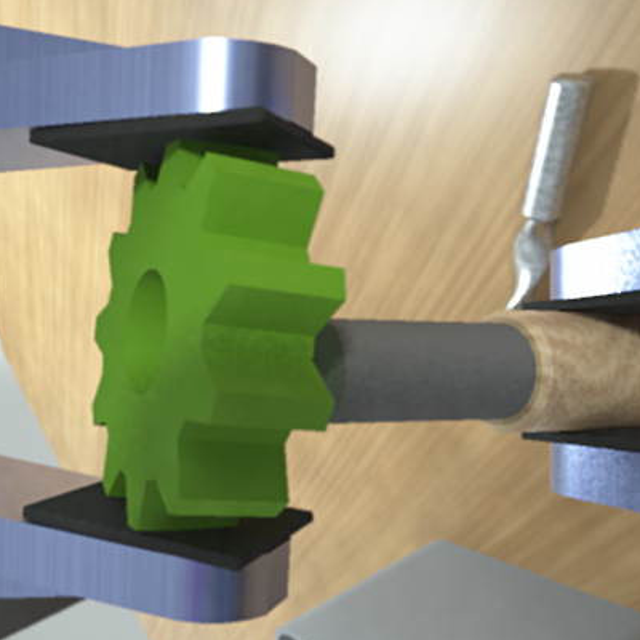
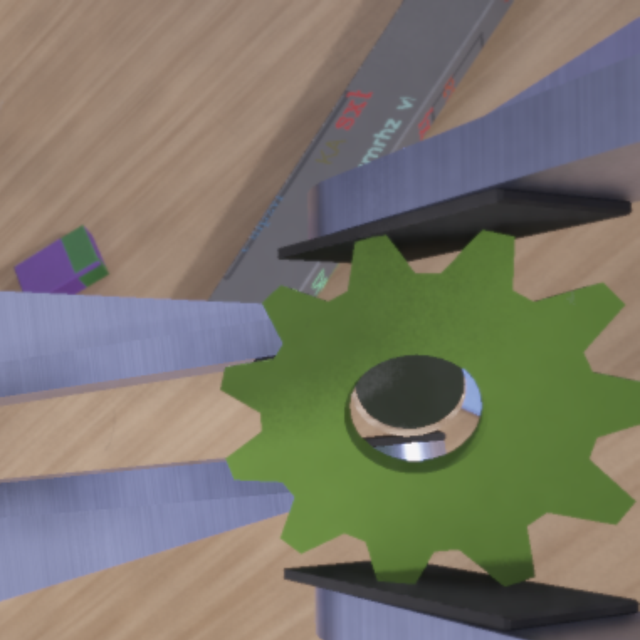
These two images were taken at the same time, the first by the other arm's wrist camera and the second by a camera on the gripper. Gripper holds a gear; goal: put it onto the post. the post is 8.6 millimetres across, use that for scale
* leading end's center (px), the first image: [239, 342]
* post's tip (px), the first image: [316, 371]
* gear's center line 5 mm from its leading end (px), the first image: [179, 335]
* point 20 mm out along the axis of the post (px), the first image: [71, 371]
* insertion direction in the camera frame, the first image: [0.94, 0.00, 0.34]
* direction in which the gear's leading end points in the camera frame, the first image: [0.93, 0.09, 0.36]
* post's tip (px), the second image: [408, 383]
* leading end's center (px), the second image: [413, 406]
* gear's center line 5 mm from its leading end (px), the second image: [413, 411]
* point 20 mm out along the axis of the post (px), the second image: [410, 375]
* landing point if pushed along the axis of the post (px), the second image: [412, 406]
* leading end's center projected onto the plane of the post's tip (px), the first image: [316, 343]

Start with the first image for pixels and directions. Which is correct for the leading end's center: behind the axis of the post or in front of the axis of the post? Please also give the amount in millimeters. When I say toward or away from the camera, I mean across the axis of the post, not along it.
0.1 mm behind

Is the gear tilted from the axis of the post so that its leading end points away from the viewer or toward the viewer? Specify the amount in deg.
1 degree away

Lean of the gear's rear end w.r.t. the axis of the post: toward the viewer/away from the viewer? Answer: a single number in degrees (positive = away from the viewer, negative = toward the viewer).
-1

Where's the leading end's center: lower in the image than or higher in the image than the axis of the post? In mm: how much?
2.2 mm higher

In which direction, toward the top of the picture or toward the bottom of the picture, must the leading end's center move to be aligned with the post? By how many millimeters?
2.2 mm down

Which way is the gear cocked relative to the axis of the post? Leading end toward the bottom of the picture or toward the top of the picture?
down

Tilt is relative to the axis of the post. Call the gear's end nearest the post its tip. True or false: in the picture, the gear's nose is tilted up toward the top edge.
False

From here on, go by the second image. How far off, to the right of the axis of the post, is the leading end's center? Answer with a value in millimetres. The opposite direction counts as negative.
0.3

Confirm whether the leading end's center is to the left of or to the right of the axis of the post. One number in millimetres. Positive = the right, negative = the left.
0.3

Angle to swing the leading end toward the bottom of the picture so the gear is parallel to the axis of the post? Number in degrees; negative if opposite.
5

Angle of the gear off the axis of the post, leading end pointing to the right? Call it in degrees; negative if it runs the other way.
1
